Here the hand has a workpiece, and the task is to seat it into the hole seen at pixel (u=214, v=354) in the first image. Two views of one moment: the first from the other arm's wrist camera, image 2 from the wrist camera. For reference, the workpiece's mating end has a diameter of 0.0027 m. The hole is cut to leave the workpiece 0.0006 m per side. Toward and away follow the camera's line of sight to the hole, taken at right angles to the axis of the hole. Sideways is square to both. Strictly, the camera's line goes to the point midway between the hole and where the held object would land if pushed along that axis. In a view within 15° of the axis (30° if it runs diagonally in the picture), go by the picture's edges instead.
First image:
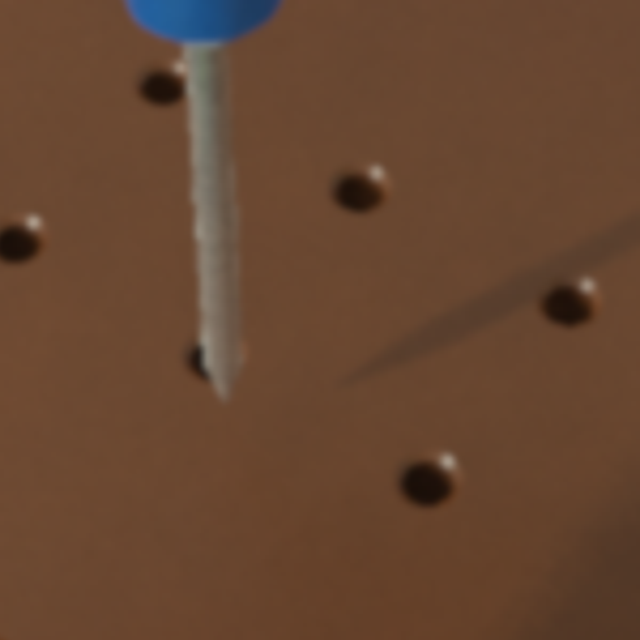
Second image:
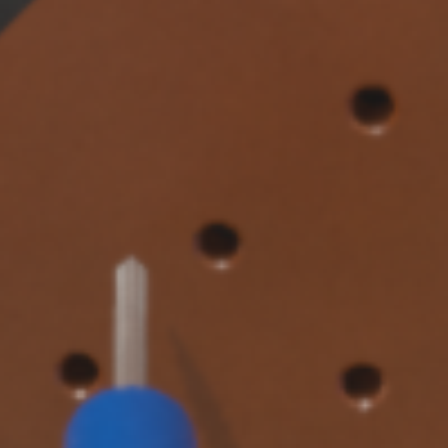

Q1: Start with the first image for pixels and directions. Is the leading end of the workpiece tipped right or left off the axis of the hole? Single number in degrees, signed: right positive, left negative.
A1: -1
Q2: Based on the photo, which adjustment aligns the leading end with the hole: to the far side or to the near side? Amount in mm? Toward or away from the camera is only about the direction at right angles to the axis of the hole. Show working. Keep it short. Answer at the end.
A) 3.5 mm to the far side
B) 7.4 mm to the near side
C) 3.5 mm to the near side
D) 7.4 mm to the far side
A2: The first image: leading end at x=225, y=400, hole at x=214, y=354
The second image: leading end at x=131, y=258, hole at x=218, y=244
Let g be the gap along the axis, d the offset away from the first image's camera, and s the offset to the right in the first image
s ≈ 0.5 mm
In the first image it looks -3.4 mm out along the axis: 0.57 g + 0.82 d = -3.4
In the second image it looks -7.1 mm across the axis (right is positive): 0.97 d + 0.24 s = -7.1
Solving: g = 4.7 mm, d = -7.4 mm
Final answer: D
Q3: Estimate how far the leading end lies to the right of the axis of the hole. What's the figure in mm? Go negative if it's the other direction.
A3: +0.5
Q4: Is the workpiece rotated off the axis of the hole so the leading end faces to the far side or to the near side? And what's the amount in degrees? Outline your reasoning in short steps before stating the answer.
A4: If it were straight, the workpiece would be seen about 33° from end-on
It's seen about 43° from end-on
Its back end leans 43 - 33 = 10° to the far side, so its leading end points to the near side
Final answer: 10° to the near side
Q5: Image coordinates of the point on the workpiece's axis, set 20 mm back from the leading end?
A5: x=215, y=200
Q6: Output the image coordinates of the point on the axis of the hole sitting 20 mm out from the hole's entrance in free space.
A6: x=202, y=194
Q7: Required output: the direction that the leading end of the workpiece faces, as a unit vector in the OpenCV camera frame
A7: [0.04, 0.67, 0.74]
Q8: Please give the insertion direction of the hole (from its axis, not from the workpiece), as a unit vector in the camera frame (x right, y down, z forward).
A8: [0.04, 0.54, 0.84]
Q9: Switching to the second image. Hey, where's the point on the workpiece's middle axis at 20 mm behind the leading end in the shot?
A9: x=130, y=347
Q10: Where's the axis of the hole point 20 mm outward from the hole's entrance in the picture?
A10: x=188, y=323
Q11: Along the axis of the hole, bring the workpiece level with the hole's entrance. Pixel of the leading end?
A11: x=140, y=241
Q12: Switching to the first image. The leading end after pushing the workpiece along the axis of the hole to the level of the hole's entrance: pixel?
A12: x=228, y=434
